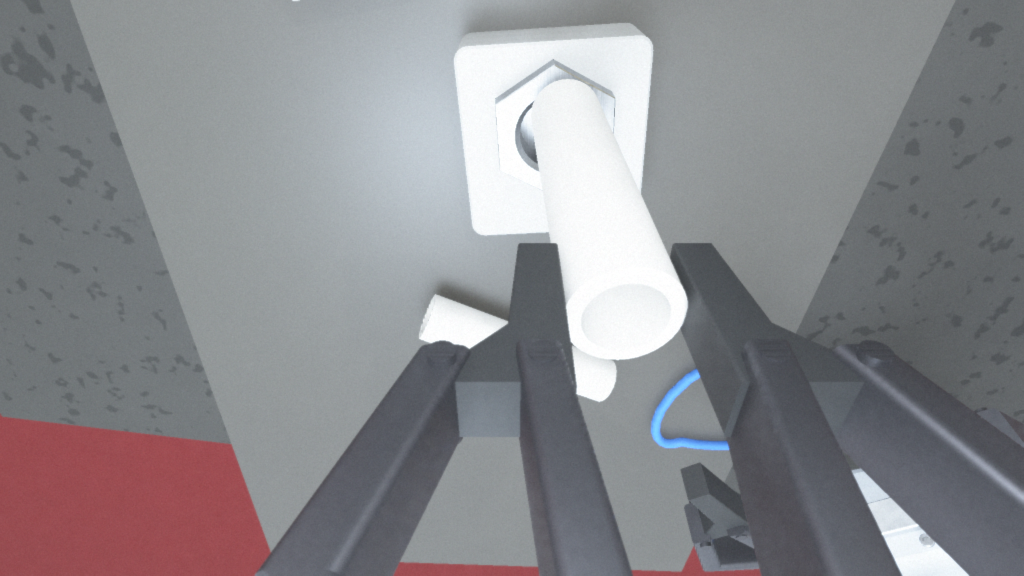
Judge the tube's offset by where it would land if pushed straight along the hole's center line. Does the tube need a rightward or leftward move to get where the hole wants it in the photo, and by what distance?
Leftward, 5.1 mm

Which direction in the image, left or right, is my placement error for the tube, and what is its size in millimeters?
Right, 5.1 mm

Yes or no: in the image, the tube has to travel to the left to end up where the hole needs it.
Yes

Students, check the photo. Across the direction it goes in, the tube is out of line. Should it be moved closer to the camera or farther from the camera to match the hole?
Farther

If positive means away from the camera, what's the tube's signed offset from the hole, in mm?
-7.4 mm

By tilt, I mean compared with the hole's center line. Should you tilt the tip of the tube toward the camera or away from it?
away

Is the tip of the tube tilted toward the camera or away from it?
toward

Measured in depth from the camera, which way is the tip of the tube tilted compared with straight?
Toward the camera
